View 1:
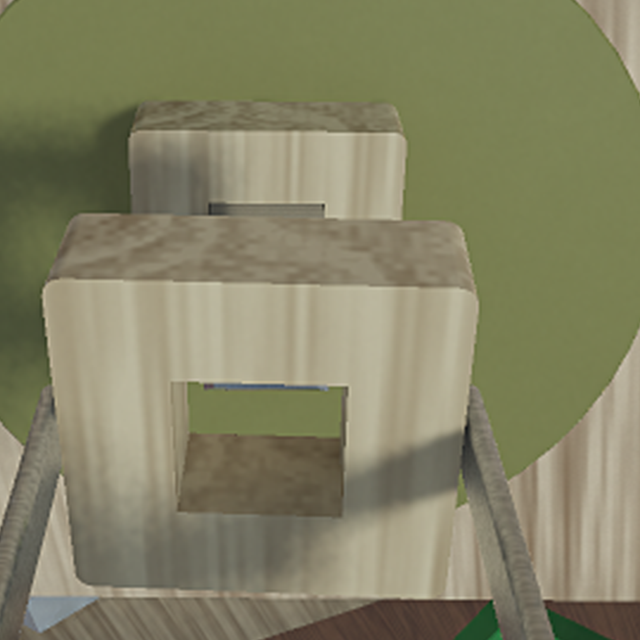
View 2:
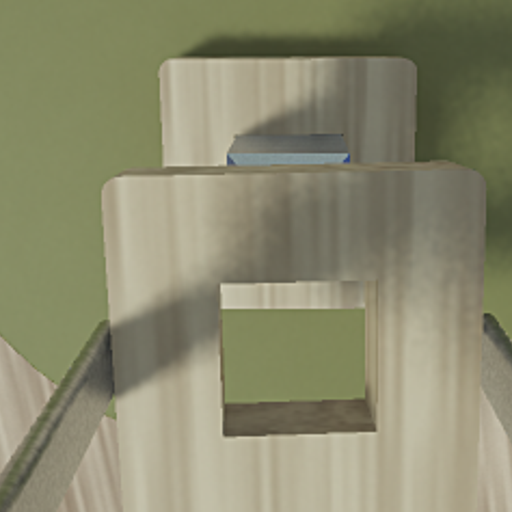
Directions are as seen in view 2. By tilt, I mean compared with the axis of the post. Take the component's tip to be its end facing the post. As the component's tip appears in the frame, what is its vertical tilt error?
Tip tilted down
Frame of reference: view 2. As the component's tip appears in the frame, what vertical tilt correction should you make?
Tip tilted up
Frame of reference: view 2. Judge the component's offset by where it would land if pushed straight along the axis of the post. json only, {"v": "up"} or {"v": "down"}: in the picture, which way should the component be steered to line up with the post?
{"v": "up"}
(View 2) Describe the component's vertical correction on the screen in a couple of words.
Move it up
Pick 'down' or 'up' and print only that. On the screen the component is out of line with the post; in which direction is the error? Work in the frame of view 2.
down
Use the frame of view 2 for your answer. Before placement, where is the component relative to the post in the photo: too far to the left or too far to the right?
It's too far to the right.
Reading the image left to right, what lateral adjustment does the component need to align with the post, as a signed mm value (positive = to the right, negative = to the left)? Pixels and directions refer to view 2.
-0.8 mm
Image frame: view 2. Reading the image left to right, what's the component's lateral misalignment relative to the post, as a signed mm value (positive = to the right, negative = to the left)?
+0.8 mm
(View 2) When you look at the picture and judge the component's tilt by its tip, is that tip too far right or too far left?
The tip is too far left.
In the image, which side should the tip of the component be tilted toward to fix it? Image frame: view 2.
Right
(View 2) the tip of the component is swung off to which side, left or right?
left
